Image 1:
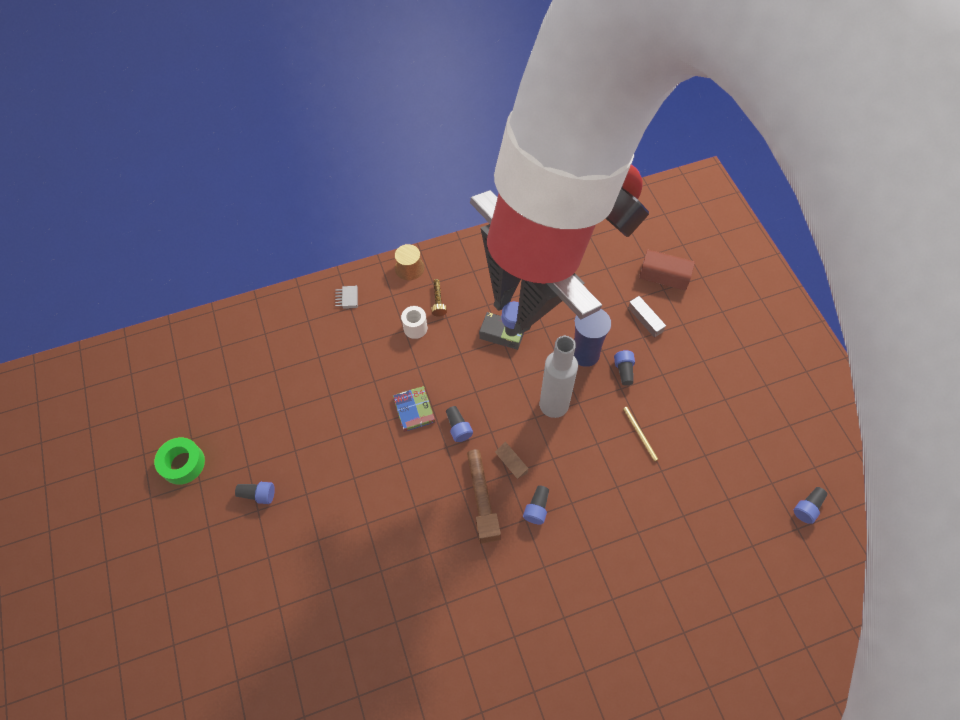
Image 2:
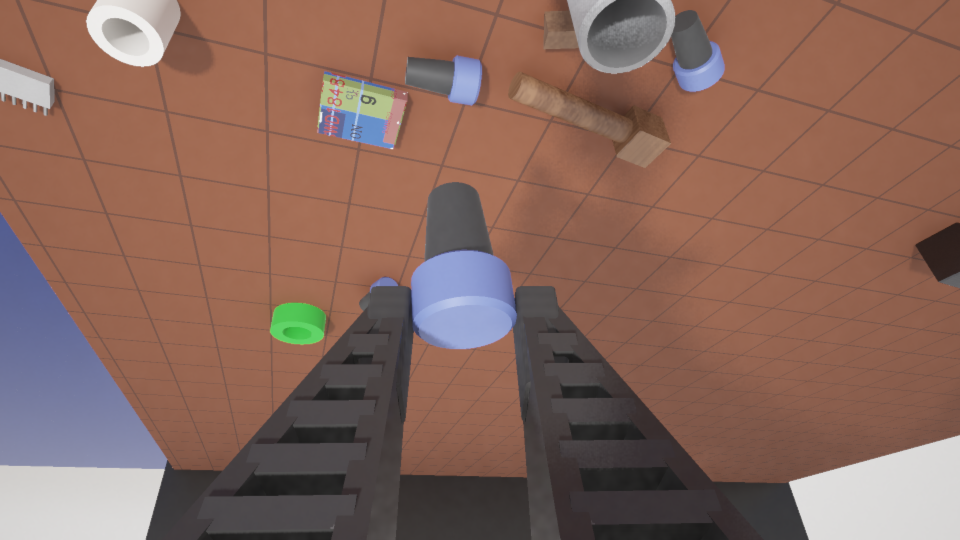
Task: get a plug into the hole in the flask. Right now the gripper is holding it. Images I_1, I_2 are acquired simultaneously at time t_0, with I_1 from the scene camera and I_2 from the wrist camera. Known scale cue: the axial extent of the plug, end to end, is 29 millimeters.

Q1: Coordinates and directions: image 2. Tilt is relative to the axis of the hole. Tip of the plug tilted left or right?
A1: Left
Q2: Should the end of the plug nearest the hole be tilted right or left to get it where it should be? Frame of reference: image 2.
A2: right
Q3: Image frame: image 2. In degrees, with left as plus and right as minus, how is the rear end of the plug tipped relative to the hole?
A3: -3.1°
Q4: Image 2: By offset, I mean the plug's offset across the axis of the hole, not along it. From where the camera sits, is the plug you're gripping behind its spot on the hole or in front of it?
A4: Behind
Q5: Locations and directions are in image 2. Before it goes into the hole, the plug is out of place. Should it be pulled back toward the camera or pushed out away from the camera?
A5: Pulled back
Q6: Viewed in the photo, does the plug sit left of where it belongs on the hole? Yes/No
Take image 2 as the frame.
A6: Yes
